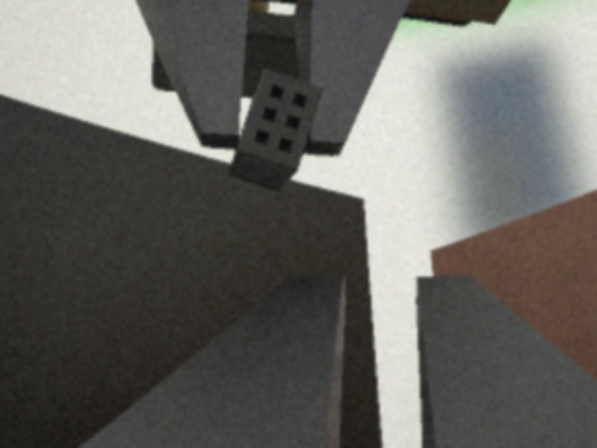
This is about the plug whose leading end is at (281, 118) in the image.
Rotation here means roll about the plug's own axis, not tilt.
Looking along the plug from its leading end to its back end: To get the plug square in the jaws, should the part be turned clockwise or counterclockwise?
Counterclockwise
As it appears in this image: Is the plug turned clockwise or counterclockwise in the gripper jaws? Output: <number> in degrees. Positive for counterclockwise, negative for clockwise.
-15
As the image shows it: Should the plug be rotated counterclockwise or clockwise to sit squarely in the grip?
Counterclockwise
